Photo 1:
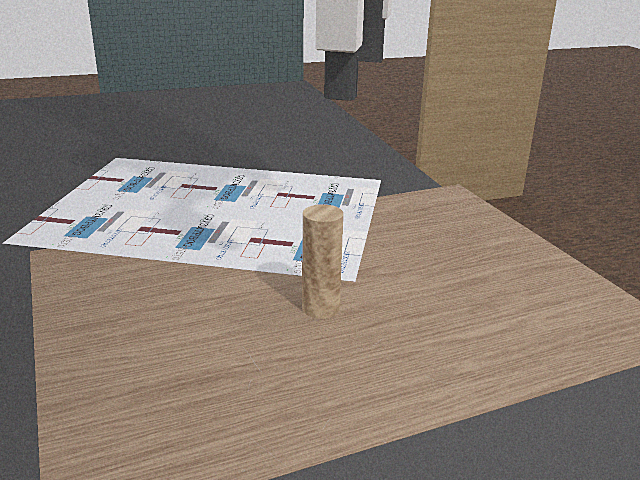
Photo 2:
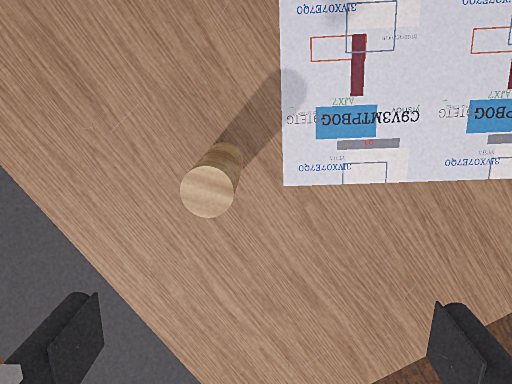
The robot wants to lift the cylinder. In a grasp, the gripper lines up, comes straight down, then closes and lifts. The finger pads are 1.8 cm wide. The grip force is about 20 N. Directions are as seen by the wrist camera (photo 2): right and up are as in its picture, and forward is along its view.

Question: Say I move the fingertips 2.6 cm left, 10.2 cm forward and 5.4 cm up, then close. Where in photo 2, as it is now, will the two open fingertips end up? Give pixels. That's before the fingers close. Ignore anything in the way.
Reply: [132, 161] and [296, 163]

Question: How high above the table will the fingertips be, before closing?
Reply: 4.6 cm

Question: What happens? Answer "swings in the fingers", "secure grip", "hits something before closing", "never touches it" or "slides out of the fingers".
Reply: secure grip

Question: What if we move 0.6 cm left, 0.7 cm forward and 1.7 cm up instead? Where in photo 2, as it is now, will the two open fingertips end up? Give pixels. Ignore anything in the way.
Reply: [93, 255] and [400, 263]

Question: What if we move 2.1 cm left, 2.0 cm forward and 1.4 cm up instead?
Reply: [65, 256] and [338, 263]

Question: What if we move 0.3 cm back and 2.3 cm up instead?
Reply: [96, 242] and [436, 250]

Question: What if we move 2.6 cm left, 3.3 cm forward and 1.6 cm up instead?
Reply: [70, 246] and [317, 252]

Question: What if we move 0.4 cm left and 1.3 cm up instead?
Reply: [88, 274] and [416, 282]
